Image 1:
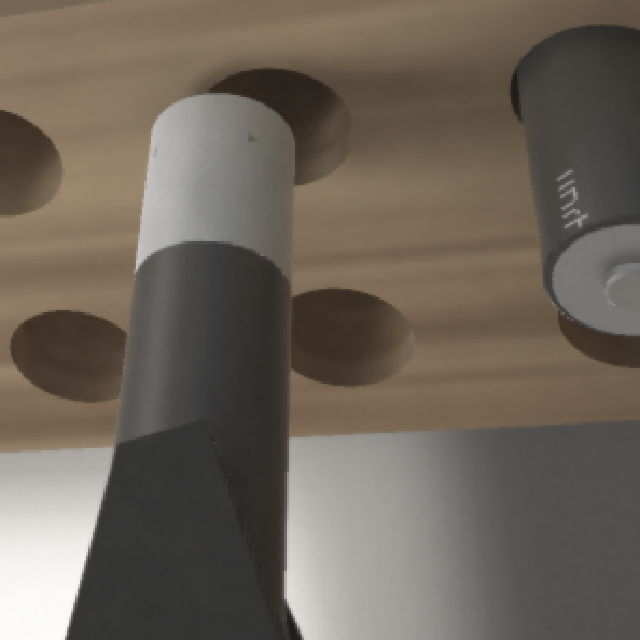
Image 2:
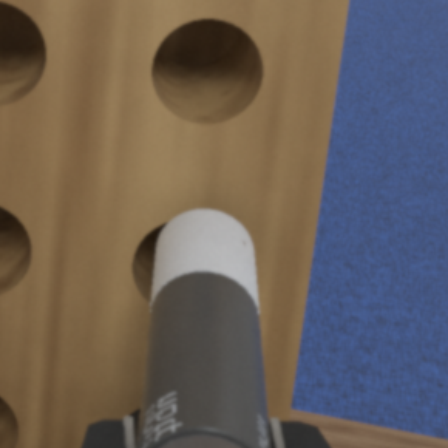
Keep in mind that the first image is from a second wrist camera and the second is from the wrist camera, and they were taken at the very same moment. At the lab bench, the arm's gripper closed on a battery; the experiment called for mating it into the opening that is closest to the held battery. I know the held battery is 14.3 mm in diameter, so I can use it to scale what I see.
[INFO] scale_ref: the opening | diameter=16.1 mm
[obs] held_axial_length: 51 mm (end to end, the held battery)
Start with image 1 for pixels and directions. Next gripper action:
Swing the battery's back end 5 degrees nearer to the camera, pivoting on its leading end. Shift the battery 5.0 mm to the right and 0.7 mm further from the camera. Then push it straight in.
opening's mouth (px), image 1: (274, 129)
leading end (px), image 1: (222, 140)
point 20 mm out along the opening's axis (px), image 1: (263, 279)
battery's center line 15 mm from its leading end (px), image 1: (214, 262)
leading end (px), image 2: (204, 252)
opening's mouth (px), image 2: (185, 267)
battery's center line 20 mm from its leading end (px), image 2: (204, 328)
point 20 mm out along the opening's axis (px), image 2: (196, 344)
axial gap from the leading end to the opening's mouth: 3.3 mm
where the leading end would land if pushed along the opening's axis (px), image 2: (202, 241)
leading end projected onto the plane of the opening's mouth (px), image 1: (225, 118)
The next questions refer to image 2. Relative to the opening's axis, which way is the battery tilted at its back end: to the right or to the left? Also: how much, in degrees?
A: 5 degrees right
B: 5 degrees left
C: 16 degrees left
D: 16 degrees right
B
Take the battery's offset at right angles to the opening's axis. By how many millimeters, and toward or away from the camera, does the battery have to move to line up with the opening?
3.9 mm away from the camera.
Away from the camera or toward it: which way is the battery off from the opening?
toward
